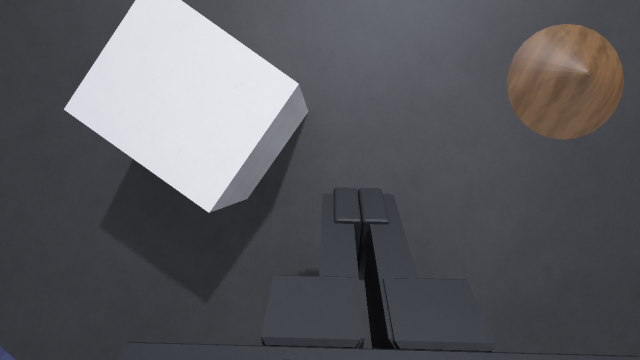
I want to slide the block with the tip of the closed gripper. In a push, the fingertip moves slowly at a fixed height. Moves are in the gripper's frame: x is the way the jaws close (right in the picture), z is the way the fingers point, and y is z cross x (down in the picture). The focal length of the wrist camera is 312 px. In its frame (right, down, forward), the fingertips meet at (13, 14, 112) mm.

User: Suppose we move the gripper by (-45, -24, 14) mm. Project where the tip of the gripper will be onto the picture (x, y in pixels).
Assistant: (233, 138)

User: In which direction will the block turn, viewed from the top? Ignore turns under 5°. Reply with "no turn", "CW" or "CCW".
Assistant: no turn
